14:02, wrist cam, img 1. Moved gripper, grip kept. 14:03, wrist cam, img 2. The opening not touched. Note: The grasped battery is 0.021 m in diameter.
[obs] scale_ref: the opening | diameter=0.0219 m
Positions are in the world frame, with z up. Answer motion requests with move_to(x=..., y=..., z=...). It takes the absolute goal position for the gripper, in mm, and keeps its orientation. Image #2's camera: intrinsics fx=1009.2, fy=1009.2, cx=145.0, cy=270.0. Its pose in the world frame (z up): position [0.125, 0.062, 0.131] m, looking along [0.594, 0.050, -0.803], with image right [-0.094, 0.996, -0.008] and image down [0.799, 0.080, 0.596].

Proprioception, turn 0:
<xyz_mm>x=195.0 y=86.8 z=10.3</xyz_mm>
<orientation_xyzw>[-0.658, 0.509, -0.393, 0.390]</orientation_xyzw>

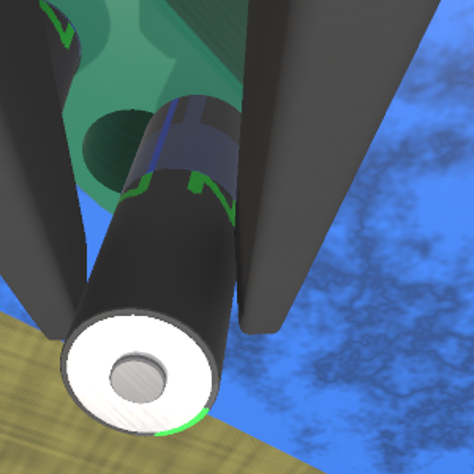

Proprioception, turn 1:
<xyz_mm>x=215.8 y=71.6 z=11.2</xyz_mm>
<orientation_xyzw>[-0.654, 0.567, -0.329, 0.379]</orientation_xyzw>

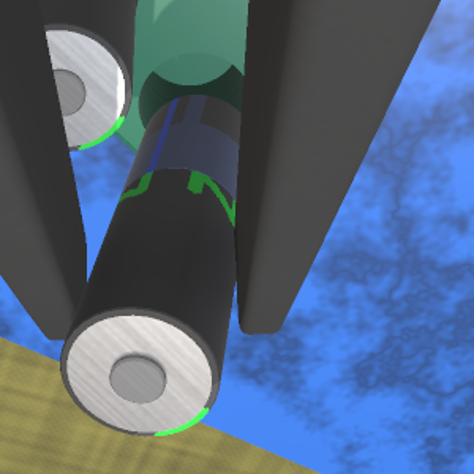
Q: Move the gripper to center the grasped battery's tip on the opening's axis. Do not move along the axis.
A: move_to(x=212.1, y=70.7, z=11.2)
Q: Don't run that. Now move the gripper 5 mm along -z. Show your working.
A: Now at x=215.8 y=71.6 z=11.2
Move by x=0.0 y=0.0 z=-5.0
x: 215.8 + 0.0 = 215.8
y: 71.6 + 0.0 = 71.6
z: 11.2 - 5.0 = 6.2
So: move_to(x=215.8, y=71.6, z=6.2)
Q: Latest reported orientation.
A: [-0.654, 0.567, -0.329, 0.379]
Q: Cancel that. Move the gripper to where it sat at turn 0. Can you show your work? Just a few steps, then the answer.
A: Now at x=215.8 y=71.6 z=11.2
Move by x=-20.8 y=15.2 z=-0.9
x: 215.8 - 20.8 = 195.0
y: 71.6 + 15.2 = 86.8
z: 11.2 - 0.9 = 10.3
So: move_to(x=195.0, y=86.8, z=10.3)
